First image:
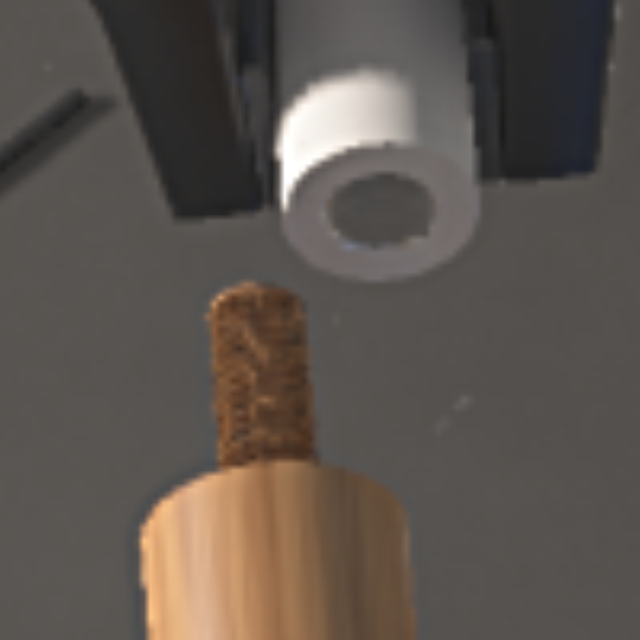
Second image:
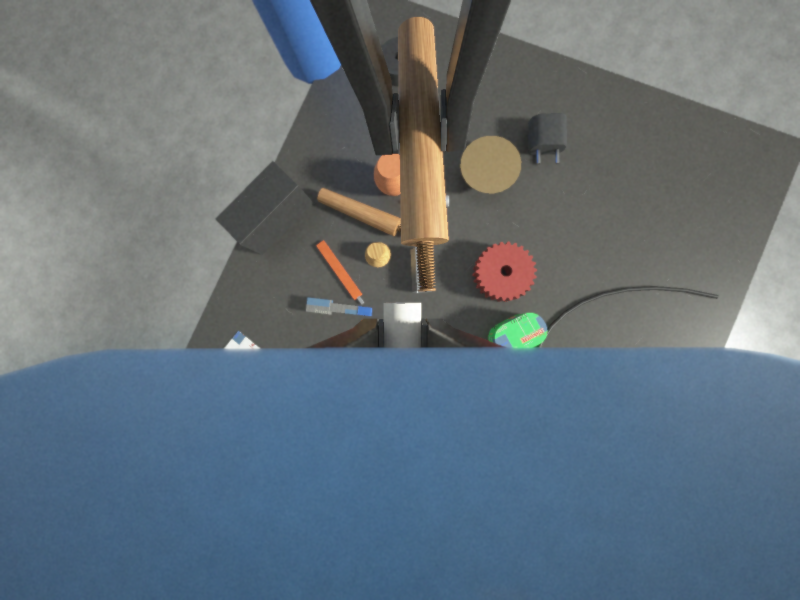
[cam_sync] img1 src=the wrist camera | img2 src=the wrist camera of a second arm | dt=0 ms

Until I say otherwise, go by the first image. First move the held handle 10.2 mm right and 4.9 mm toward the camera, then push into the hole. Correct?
No. Tilt the held handle's tail end 2 degrees left and 2 degrees toward the camera, pivoting on its leading end. Then make that move, and slide it straight in.
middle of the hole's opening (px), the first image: (380, 214)
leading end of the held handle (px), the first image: (256, 312)
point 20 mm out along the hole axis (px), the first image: (393, 421)
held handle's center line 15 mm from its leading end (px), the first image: (269, 470)
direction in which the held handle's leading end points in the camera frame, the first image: [-0.07, -0.92, 0.39]
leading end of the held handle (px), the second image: (426, 290)
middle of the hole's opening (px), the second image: (402, 303)
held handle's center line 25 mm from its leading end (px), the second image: (424, 232)
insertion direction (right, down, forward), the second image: [0.00, 1.00, 0.02]
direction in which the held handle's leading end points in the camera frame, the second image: [0.04, 1.00, -0.02]
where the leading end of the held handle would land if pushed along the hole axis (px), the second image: (426, 302)
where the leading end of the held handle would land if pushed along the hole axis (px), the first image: (255, 263)
